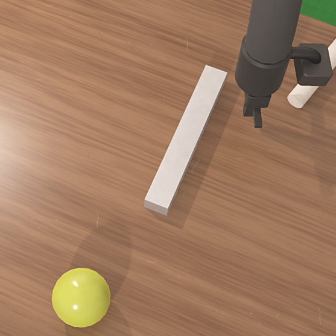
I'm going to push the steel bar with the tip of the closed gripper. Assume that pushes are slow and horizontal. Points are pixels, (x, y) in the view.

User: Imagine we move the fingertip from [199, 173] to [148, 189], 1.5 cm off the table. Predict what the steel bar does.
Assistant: It slides, and turns clockwise by about 15° (seen from above).
